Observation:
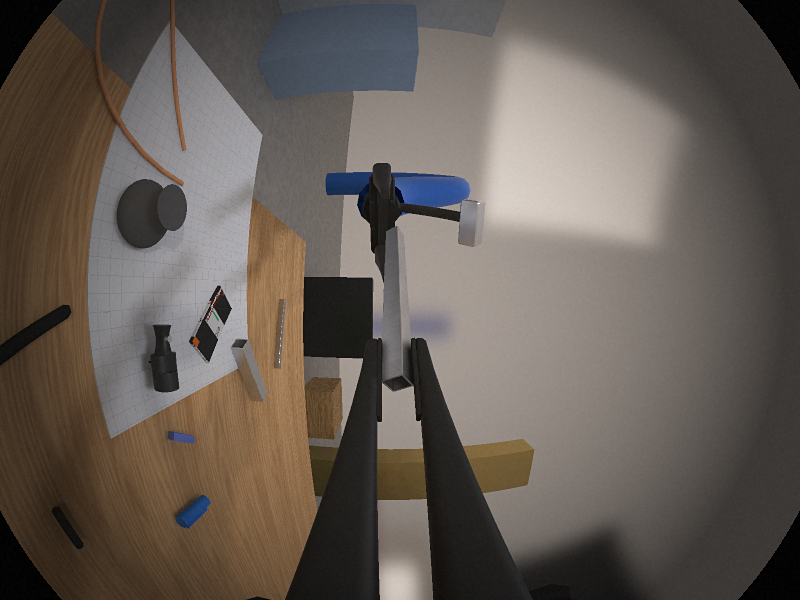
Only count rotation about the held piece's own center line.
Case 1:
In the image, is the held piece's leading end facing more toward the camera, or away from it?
Away
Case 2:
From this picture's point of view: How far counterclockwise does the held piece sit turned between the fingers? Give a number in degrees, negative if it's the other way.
30
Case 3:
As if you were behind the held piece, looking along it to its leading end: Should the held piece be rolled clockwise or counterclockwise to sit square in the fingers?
Clockwise
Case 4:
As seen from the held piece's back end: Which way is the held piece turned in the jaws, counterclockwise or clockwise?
Counterclockwise
